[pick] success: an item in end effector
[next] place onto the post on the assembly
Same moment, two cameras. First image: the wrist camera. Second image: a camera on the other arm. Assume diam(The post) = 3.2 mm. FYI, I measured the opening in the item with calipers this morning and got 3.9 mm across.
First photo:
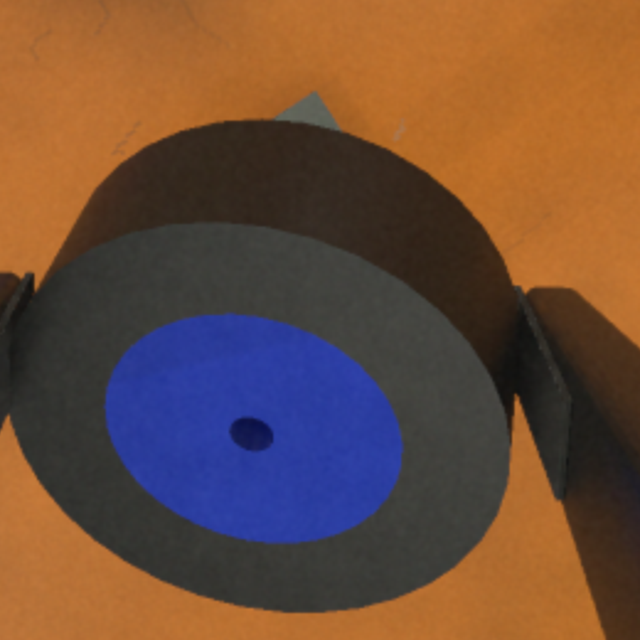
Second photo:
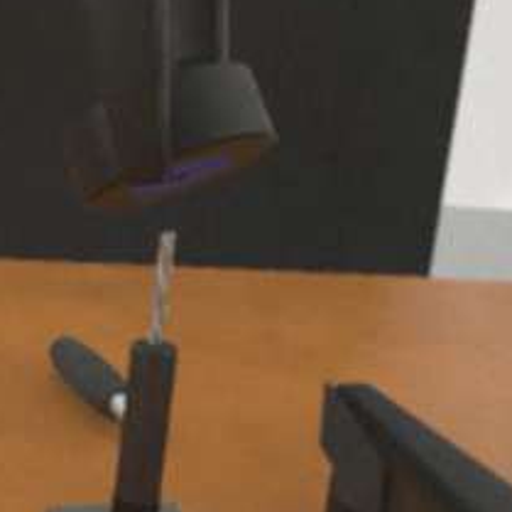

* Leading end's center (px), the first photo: [289, 311]
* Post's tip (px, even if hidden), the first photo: [287, 306]
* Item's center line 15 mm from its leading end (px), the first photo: [255, 422]
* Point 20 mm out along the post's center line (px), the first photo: [287, 339]
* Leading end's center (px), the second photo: [181, 176]
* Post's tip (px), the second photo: [168, 232]
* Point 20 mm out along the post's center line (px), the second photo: [179, 142]
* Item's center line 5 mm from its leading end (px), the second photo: [173, 155]
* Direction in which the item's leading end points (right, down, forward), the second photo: [0.33, 0.93, -0.18]
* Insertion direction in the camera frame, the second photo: [-0.11, 0.98, 0.18]
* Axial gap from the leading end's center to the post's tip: 12.7 mm
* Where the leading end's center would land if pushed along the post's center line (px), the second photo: [174, 233]
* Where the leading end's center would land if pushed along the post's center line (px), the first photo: [289, 292]

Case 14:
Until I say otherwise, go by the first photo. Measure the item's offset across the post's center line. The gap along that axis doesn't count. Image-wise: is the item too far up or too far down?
Too far up

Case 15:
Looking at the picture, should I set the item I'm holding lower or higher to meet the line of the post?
lower

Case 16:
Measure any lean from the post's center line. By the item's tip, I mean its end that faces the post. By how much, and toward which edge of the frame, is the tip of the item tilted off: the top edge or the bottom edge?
30° toward the top edge

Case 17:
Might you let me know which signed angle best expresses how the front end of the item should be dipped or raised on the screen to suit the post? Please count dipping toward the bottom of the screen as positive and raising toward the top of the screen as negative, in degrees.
+30°

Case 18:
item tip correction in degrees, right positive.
-12

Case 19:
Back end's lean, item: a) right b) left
b
